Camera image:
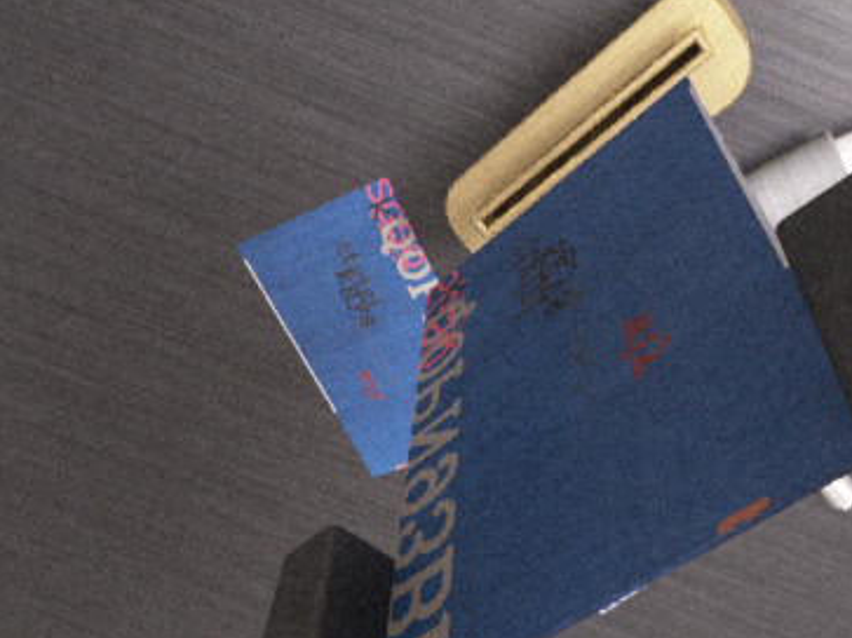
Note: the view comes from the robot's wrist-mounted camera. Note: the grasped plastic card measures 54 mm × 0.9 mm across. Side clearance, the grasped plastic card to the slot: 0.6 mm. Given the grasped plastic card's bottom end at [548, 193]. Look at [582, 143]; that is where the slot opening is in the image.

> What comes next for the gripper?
Tilt the grasped plastic card's rear end 12° left and 9° up in the image, pivoting on its tip. Then push it straight in.
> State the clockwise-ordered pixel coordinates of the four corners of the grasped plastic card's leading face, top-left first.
[433, 285], [678, 80], [681, 85], [437, 289]
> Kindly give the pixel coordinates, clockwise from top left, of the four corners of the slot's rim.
[480, 221], [694, 42], [700, 52], [487, 229]
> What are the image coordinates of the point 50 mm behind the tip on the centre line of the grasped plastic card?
[568, 369]
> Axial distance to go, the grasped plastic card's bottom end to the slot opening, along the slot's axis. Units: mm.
Can't tell exactly when looking along the axis: about 38 to 57 mm. A side view would settle it.
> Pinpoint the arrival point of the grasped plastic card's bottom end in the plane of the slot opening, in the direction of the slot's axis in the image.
[582, 142]
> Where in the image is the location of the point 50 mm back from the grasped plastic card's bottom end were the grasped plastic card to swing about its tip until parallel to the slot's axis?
[473, 306]
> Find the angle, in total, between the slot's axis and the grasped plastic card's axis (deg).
15°
